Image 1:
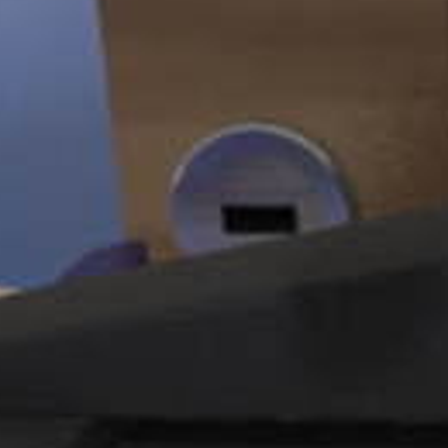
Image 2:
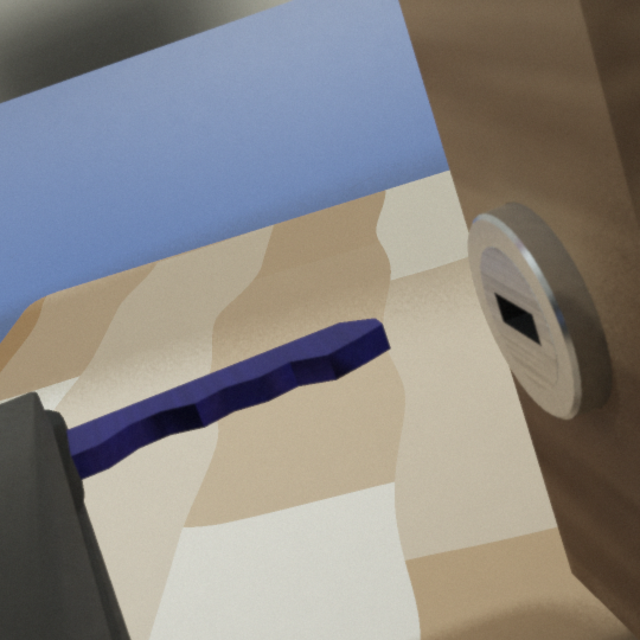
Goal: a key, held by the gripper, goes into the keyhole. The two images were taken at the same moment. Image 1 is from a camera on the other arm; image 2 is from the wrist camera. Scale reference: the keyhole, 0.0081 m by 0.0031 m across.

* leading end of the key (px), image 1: (136, 254)
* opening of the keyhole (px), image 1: (259, 219)
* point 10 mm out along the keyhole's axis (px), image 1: (231, 249)
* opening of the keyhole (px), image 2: (517, 318)
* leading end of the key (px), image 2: (383, 333)
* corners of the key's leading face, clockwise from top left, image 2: (375, 317), (382, 323), (391, 348), (383, 342)
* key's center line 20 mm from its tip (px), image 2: (191, 408)
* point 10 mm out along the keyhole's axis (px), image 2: (410, 359)
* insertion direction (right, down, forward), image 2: [0.93, -0.37, -0.07]
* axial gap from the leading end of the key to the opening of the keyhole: 9.4 mm
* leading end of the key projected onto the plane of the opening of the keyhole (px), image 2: (474, 297)
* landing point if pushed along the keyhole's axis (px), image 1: (166, 226)
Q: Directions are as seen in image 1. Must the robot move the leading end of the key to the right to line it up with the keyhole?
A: yes
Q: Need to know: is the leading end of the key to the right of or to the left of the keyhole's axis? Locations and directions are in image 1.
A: left
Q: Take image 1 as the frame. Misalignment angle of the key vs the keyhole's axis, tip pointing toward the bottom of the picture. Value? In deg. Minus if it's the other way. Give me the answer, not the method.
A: 0
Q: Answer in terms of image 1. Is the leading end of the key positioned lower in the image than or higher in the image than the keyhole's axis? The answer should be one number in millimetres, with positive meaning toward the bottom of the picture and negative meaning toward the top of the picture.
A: 1.7
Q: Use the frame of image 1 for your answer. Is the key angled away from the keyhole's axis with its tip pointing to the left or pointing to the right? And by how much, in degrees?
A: 0°
